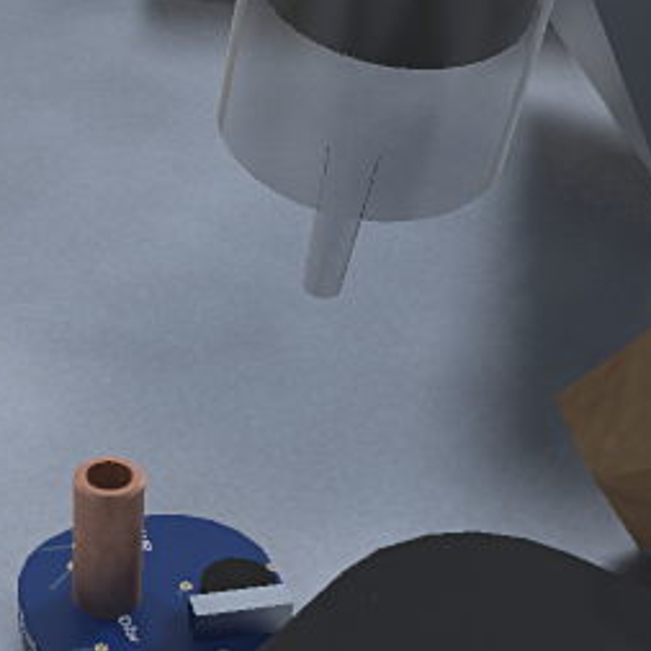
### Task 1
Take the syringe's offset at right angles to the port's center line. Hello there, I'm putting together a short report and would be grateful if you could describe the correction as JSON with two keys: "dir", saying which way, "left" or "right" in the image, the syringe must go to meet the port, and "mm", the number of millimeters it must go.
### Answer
{"dir": "left", "mm": 18.6}
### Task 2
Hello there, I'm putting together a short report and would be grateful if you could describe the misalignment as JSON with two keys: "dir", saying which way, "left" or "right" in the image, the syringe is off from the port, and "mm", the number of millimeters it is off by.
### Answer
{"dir": "right", "mm": 18.6}
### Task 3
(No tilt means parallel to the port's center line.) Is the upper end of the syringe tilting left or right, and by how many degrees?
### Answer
Right, 6 degrees
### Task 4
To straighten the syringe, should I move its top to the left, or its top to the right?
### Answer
Top to the left
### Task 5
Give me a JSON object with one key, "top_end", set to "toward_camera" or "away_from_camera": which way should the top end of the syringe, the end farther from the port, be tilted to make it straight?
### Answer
{"top_end": "away_from_camera"}
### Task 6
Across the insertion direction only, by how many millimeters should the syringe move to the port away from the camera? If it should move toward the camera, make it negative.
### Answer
+7.4 mm
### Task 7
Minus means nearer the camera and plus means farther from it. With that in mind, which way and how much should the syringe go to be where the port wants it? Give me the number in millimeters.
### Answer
+7.4 mm
